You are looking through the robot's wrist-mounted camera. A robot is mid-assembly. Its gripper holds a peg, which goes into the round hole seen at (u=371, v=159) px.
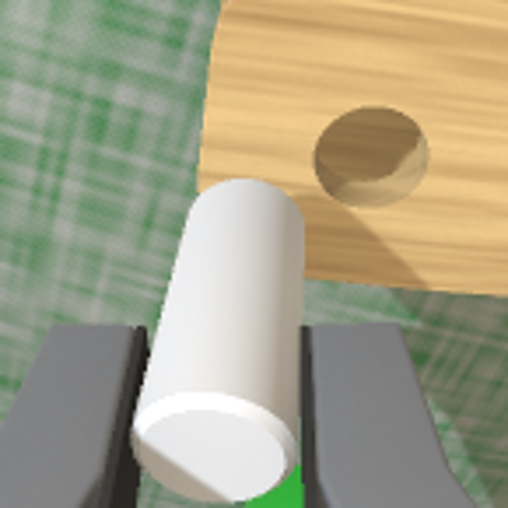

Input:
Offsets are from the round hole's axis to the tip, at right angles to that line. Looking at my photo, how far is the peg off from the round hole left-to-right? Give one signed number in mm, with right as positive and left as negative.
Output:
-17.4 mm
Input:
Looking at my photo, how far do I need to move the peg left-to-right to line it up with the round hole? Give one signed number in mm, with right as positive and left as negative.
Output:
+17.4 mm
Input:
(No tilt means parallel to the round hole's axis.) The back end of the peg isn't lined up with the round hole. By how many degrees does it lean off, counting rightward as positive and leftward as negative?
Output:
-2°
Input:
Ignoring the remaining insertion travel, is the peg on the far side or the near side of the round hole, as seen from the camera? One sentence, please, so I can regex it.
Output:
It is on the far side.
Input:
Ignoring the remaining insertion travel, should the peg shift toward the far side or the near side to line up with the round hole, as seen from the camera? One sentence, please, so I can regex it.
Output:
It should shift toward the near side.
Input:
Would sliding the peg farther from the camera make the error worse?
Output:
Yes
